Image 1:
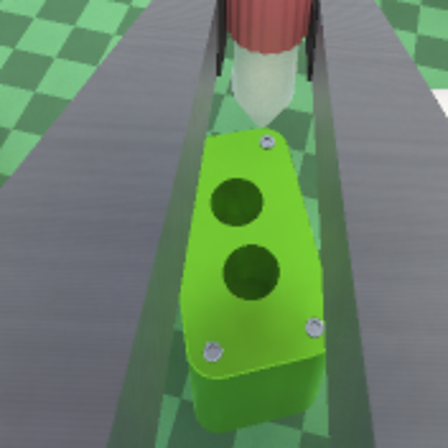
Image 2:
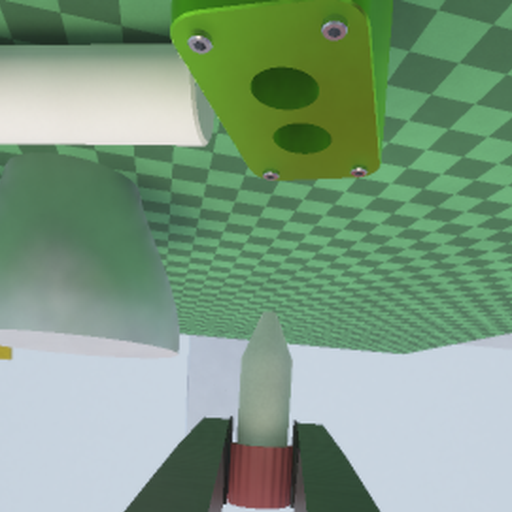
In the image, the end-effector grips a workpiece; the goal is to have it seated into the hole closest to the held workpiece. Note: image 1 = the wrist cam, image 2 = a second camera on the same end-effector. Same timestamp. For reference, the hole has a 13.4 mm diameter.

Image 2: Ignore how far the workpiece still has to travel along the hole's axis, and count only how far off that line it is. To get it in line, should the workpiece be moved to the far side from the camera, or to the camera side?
To the far side from the camera, 3 mm.
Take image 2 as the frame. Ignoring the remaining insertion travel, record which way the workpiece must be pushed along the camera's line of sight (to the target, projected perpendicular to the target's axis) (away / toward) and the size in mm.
Away, 3 mm
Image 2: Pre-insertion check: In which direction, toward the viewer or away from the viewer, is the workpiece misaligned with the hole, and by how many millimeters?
Toward the viewer, 3 mm
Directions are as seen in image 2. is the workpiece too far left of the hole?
yes
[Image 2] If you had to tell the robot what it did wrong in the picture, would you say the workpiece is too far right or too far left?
I'd say it's too far left.
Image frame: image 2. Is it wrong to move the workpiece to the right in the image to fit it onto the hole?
No
